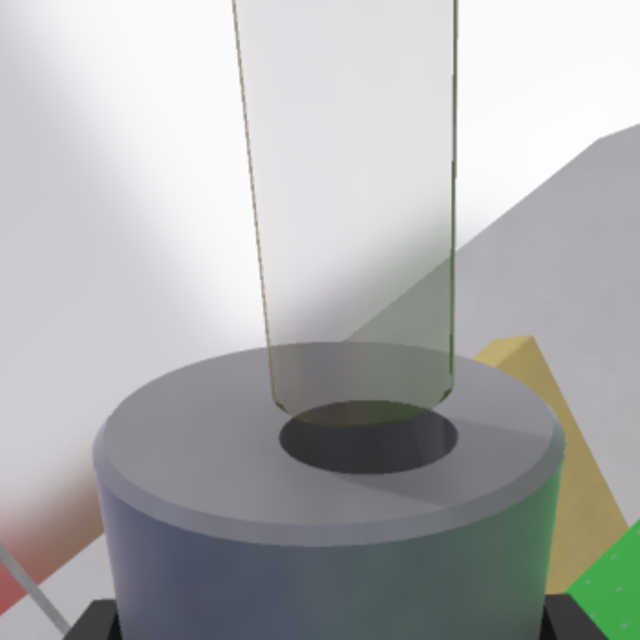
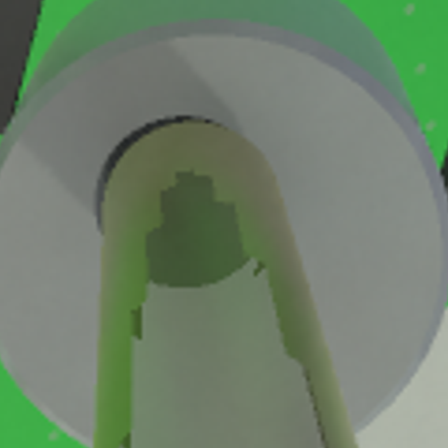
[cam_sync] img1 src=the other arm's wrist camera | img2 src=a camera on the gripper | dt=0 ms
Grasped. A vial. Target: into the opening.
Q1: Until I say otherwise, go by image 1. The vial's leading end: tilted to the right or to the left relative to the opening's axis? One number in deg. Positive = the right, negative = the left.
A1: 2.8
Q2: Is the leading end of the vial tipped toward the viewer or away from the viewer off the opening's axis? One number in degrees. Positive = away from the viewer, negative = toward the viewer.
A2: 1.0
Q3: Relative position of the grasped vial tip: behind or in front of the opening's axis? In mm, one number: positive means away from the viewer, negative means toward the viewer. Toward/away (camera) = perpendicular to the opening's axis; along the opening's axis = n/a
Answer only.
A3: -2
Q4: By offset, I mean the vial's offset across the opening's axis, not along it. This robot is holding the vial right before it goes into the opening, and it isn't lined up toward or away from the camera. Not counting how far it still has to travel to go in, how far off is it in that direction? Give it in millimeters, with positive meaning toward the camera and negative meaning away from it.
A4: +2 mm
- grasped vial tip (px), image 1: (361, 393)
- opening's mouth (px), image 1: (367, 434)
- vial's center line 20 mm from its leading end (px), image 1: (354, 240)
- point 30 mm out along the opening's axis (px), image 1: (370, 209)
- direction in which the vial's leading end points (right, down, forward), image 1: [0.11, 0.84, 0.53]
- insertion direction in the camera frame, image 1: [0.06, 0.85, 0.52]
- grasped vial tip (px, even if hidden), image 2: (191, 207)
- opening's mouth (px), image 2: (183, 203)
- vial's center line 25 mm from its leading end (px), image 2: (198, 261)
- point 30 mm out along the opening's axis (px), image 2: (177, 268)
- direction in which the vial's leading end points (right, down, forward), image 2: [0.03, -0.37, 0.93]
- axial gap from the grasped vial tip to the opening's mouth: 7 mm
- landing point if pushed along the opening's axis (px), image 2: (192, 194)
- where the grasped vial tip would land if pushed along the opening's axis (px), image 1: (361, 439)
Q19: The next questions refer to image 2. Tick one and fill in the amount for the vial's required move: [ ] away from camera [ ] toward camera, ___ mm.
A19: Away from camera, 2 mm
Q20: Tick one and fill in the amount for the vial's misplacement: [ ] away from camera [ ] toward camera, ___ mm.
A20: Toward camera, 2 mm
